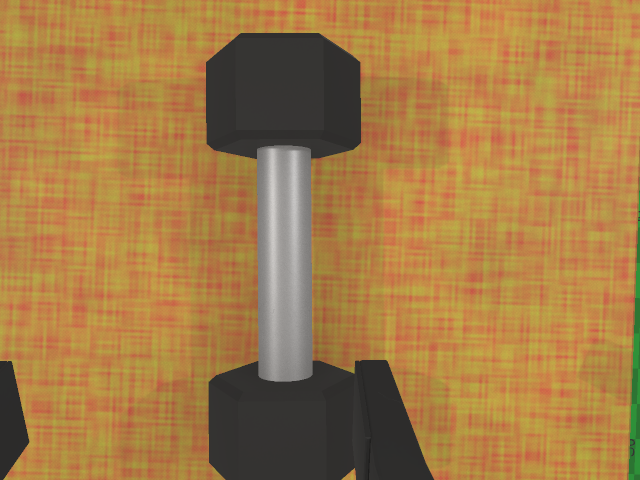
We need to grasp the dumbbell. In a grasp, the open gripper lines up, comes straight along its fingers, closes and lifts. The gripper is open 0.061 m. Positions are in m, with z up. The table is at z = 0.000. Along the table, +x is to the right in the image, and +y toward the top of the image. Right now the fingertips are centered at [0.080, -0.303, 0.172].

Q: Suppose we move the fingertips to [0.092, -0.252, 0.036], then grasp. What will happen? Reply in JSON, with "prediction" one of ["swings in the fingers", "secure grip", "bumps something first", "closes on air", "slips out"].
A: {"prediction": "slips out"}

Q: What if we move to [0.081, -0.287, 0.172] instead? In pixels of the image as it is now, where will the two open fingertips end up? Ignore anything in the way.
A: [27, 312] and [359, 312]

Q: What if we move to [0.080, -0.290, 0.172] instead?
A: [21, 329] and [353, 328]
